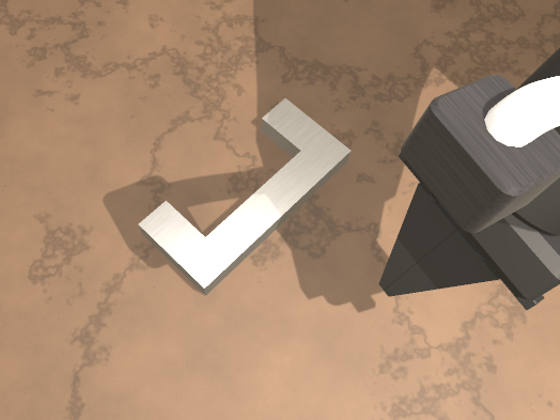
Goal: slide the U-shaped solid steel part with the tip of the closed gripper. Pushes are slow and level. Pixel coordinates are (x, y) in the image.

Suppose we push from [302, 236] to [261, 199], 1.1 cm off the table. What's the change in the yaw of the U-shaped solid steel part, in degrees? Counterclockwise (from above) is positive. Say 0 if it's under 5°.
0
